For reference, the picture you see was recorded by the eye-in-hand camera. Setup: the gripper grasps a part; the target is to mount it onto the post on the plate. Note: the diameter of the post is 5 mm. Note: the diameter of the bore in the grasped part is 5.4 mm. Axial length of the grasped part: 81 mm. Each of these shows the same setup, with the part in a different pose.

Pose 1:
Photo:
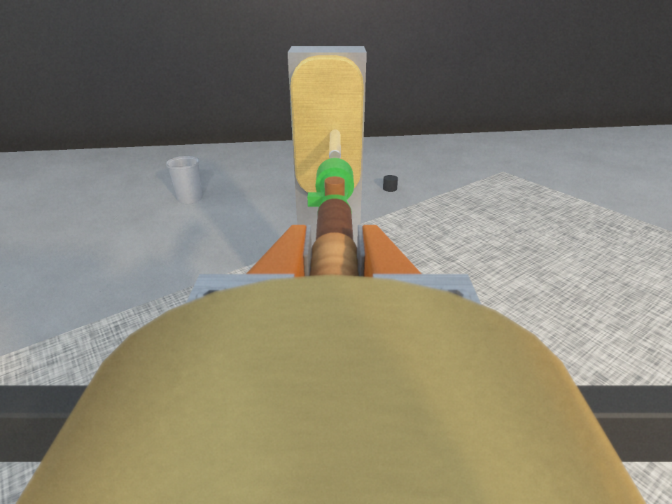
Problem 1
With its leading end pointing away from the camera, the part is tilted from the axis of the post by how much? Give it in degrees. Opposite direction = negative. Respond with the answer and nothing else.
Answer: 0

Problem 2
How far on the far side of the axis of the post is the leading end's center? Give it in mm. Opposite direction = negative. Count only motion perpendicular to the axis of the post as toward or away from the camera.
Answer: 0

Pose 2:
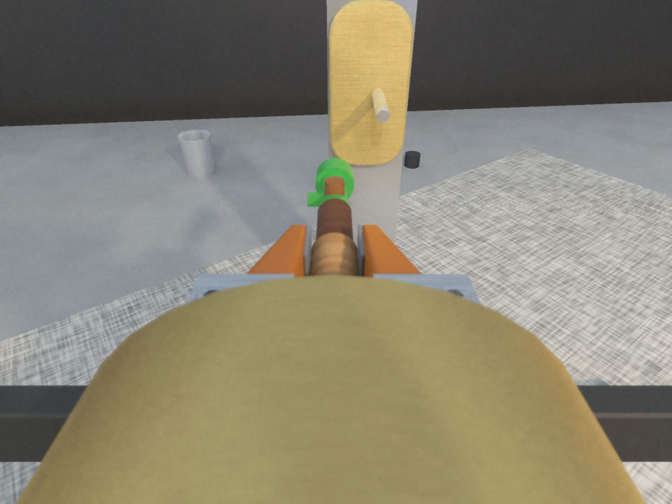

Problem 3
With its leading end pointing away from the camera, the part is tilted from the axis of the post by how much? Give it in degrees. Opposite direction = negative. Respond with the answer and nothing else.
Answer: +2

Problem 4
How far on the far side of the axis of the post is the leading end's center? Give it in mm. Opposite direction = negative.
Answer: +18
